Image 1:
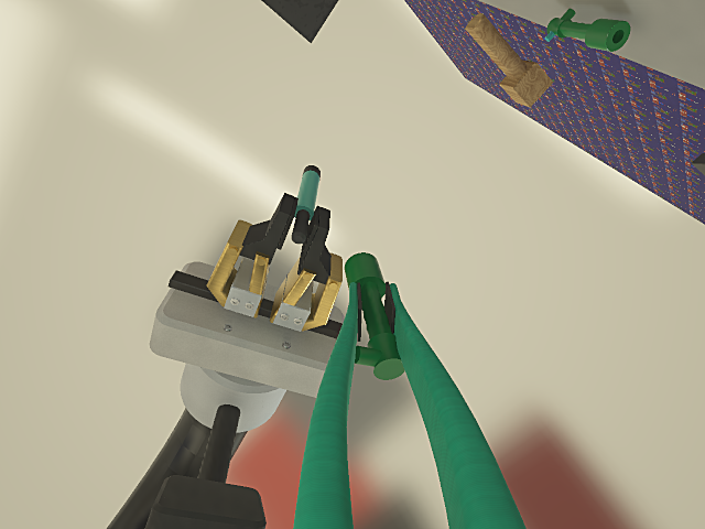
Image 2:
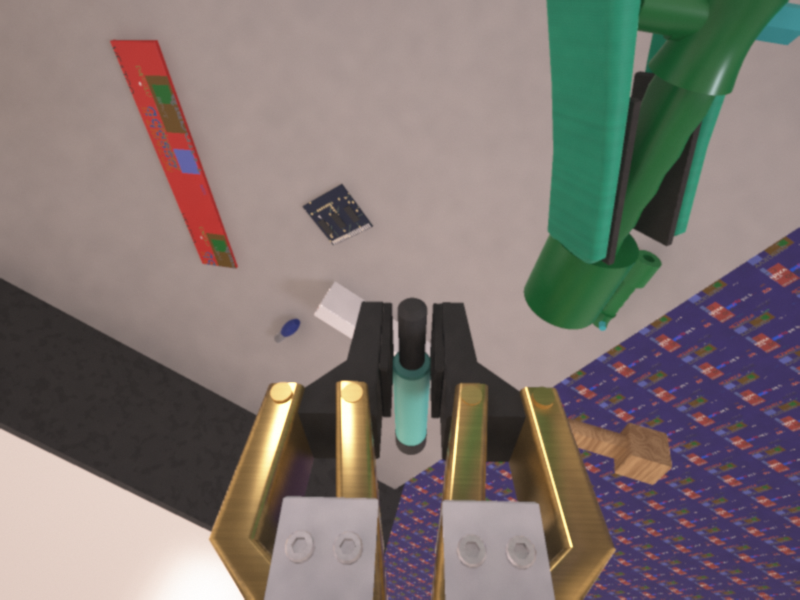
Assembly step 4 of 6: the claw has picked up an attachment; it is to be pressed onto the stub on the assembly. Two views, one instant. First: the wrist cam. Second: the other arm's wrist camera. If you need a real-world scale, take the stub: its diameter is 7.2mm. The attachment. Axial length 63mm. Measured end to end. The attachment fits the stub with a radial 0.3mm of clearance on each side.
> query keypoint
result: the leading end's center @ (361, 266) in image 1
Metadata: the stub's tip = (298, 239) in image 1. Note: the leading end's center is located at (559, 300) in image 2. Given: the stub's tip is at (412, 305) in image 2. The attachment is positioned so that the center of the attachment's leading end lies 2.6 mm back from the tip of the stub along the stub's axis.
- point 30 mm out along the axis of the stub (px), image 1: (289, 278)
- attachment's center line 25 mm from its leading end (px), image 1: (370, 299)
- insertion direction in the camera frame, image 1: [0.01, -0.60, 0.80]
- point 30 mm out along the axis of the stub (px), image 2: (413, 205)
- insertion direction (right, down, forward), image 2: [0.01, 0.63, 0.77]
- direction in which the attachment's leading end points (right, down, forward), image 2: [-0.13, 0.66, 0.74]
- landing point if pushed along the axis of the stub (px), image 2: (557, 307)
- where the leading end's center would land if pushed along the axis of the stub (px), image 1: (361, 263)

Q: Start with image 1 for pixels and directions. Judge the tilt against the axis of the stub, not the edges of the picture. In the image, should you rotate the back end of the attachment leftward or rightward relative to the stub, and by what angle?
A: Leftward, 8.7°

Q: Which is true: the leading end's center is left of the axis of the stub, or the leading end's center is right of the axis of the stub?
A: right

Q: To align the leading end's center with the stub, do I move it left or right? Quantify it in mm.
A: 32.0 mm left

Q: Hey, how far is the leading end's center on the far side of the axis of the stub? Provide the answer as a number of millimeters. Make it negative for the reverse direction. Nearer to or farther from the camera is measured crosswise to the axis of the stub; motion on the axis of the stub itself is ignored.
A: 10.9

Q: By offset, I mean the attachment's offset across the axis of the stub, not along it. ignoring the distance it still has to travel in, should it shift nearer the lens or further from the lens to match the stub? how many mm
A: nearer the lens, 10.9 mm

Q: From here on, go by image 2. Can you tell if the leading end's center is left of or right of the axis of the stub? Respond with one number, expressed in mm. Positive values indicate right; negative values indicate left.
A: 32.9
